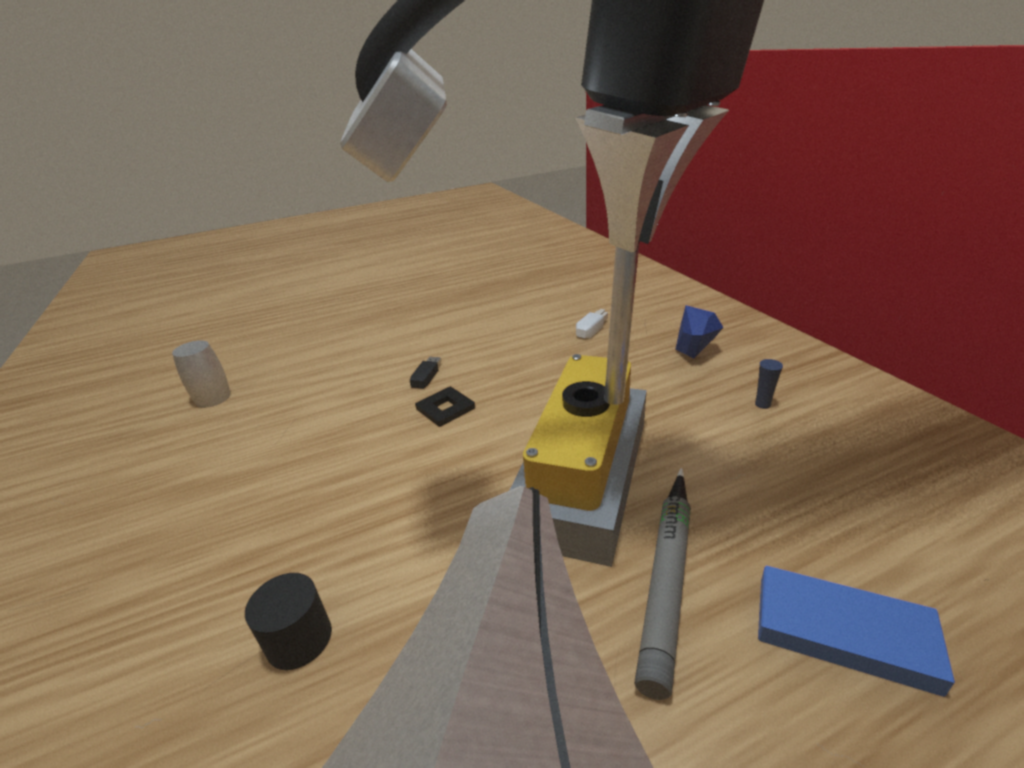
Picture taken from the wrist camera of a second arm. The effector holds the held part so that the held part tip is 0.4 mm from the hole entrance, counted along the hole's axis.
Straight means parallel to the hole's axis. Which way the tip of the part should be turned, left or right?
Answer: It should be turned to the right.

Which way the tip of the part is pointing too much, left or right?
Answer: It points too much to the left.

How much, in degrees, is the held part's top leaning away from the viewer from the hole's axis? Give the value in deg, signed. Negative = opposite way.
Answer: 0

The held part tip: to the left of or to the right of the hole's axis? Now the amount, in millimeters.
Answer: 16.7 mm right

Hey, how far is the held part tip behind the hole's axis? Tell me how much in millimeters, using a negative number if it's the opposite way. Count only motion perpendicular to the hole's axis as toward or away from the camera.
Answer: -5.5

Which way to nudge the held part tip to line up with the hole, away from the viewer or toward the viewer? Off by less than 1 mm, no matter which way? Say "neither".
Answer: Away

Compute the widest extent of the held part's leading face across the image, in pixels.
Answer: 20

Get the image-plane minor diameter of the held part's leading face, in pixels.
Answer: 11

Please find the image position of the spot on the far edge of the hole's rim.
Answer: (586, 387)

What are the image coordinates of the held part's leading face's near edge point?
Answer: (614, 404)

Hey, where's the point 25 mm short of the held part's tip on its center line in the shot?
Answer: (617, 362)

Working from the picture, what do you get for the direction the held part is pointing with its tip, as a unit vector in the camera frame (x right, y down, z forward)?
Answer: [0.02, 0.84, 0.54]

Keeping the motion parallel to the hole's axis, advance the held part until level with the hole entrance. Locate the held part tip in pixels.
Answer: (613, 399)
